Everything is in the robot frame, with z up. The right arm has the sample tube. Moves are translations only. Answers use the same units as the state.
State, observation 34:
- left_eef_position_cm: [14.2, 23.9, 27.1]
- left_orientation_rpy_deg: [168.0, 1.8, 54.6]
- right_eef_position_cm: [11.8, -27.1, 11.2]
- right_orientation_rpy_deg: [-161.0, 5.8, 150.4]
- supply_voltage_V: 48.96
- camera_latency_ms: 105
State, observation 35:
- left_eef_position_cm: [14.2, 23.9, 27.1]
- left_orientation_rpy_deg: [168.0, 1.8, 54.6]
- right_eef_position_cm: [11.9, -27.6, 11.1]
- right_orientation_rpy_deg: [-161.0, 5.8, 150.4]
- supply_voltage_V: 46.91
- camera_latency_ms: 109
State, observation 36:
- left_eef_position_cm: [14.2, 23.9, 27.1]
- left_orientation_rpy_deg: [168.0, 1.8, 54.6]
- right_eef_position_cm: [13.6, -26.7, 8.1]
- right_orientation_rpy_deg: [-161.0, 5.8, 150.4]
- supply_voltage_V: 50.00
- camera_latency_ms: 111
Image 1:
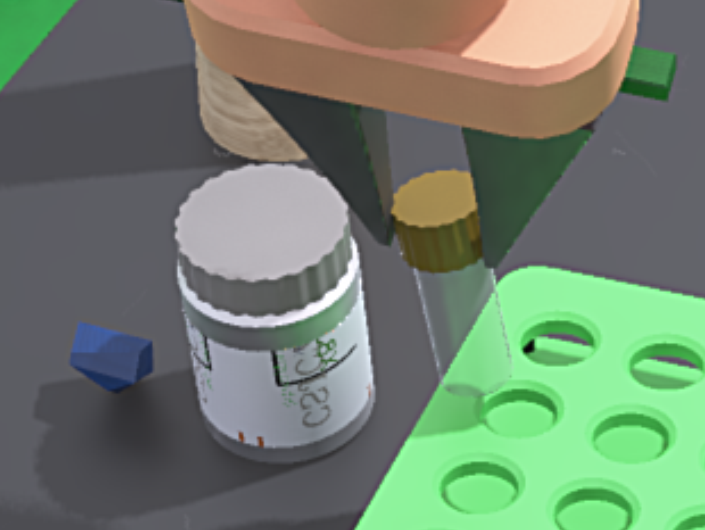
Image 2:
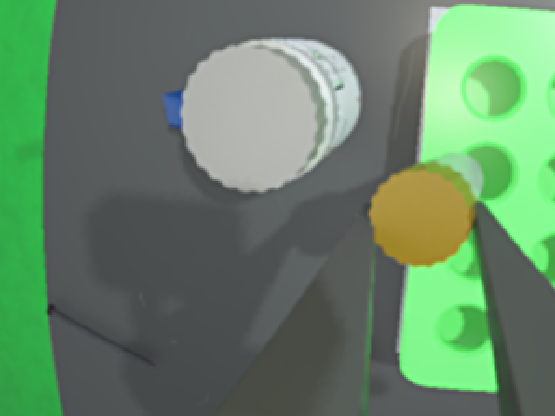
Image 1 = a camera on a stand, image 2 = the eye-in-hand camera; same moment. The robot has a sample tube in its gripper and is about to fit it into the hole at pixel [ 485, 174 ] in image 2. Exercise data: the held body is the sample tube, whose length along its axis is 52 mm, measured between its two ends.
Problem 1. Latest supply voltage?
50.00 V

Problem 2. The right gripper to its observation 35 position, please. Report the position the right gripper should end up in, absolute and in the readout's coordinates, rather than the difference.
[11.9, -27.6, 11.1]
